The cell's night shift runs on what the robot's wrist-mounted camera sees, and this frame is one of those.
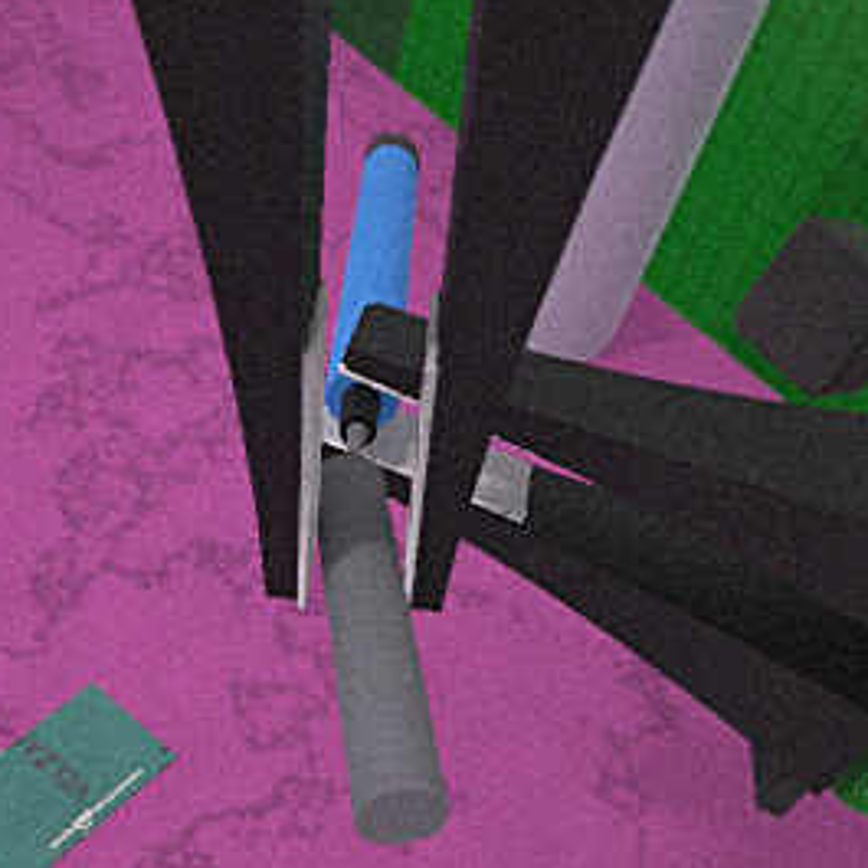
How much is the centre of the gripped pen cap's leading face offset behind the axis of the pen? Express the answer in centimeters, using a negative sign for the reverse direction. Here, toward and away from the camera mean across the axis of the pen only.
-0.38
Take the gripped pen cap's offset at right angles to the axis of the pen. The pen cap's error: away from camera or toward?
Toward the camera.
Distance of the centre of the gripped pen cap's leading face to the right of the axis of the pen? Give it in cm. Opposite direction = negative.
-0.05
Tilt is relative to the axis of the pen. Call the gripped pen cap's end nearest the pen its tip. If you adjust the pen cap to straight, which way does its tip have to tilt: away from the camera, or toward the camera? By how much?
Away from the camera, 2 degrees
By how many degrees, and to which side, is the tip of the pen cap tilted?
11° to the left
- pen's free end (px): (354, 453)
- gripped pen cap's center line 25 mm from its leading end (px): (369, 616)
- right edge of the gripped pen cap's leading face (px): (383, 481)
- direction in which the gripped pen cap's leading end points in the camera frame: [-0.16, -0.70, 0.70]
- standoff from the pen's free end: 1.16 cm
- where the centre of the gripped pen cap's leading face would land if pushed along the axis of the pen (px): (354, 431)
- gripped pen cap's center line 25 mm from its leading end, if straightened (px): (330, 609)
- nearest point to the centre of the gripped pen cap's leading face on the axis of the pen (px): (348, 503)
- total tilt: 11 degrees
